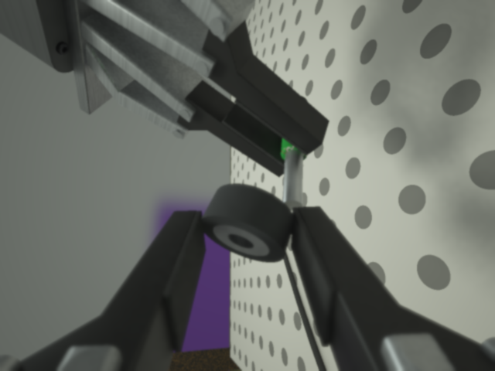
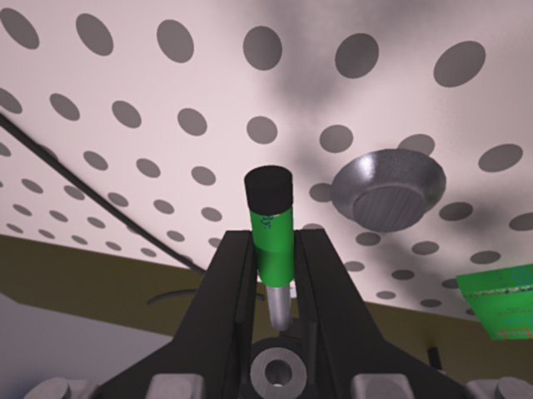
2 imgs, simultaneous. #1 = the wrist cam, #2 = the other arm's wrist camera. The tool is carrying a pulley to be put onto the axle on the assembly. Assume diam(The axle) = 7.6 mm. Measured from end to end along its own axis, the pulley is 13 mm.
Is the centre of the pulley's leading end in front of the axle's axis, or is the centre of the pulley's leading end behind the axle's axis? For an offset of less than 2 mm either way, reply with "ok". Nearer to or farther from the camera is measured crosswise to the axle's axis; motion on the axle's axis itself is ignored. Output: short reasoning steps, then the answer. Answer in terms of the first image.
The first image: leading end at [254, 208], axle at [292, 205]
The second image: leading end at [278, 372], axle at [281, 320]
Let g be the gap along the axis, d the offset away from the first image's camera, and s the offset to the right in the first image
s ≈ -13.3 mm
In the first image it looks 1.8 mm out along the axis: 0.87 g + 0.5 d + 0.04 s = 1.8
In the second image it looks -2.5 mm across the axis (right is positive): -0.84 d + 0.55 s = -2.5
Solving: g = 6.0 mm, d = -5.7 mm
Answer: In front

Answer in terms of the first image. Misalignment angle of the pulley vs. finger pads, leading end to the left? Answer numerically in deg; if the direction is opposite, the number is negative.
-23

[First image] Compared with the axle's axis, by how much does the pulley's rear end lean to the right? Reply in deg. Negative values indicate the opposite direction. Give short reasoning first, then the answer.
Leading end at [254, 208]
10 mm back along its center line: [243, 233]
If it were straight, that would be at [250, 235]
The difference has a component of 7.0 px to the left
At about 3.08 px/mm, that's 7.0 / 3.08 = 2.3 mm
Its rear end leans asin(2.3 / 10) = 13° that way, so its leading end points to the right
Answer: -13
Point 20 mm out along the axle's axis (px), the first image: [289, 258]
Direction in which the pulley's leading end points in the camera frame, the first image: [0.36, -0.77, 0.53]
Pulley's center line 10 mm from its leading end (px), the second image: [277, 392]
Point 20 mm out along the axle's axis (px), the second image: [284, 349]
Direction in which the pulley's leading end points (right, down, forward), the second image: [0.01, -0.93, -0.36]
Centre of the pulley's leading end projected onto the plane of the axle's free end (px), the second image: [277, 363]
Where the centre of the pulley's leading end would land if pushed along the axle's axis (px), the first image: [256, 194]

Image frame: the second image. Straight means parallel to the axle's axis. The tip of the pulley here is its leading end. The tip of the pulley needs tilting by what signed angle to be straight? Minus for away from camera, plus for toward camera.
+12°

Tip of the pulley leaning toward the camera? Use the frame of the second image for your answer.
No

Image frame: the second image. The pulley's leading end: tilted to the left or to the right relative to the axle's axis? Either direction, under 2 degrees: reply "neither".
Right

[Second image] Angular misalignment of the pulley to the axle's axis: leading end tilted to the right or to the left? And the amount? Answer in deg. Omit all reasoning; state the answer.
6 degrees right
